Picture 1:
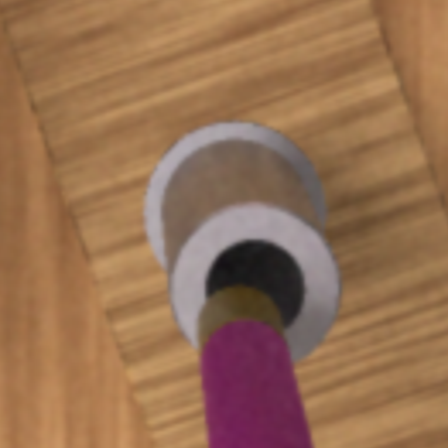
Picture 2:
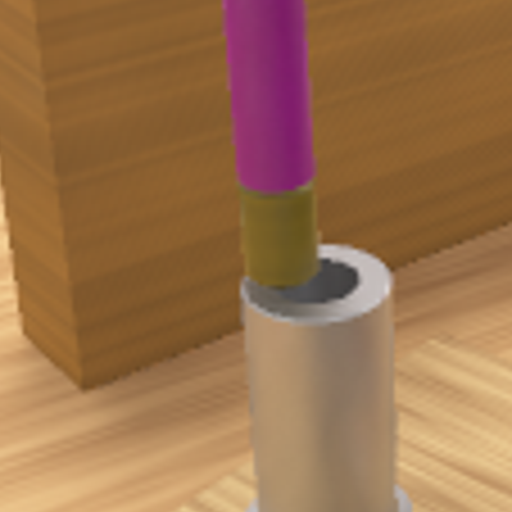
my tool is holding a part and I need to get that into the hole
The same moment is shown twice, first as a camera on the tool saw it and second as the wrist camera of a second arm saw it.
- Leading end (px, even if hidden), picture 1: (238, 326)
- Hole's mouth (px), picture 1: (255, 289)
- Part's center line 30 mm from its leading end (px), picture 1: (255, 418)
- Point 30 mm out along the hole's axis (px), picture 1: (276, 373)
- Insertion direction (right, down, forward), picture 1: [0.02, -0.01, 1.00]
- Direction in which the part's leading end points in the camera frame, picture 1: [0.03, -0.02, 1.00]
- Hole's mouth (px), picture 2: (316, 280)
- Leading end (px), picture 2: (283, 274)
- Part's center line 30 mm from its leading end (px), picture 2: (267, 46)
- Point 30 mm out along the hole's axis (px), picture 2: (305, 56)
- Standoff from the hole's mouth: 1.2 mm
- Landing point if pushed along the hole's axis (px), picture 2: (283, 282)
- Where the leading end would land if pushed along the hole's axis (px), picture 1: (238, 323)
